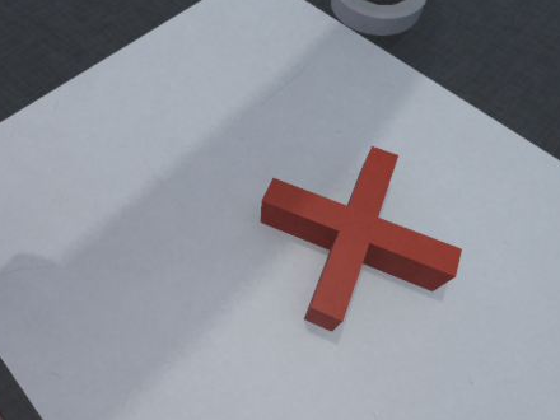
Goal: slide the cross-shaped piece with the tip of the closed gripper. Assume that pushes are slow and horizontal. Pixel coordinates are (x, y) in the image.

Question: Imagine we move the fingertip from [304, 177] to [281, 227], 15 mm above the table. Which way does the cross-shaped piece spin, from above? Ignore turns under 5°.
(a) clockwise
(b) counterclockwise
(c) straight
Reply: b
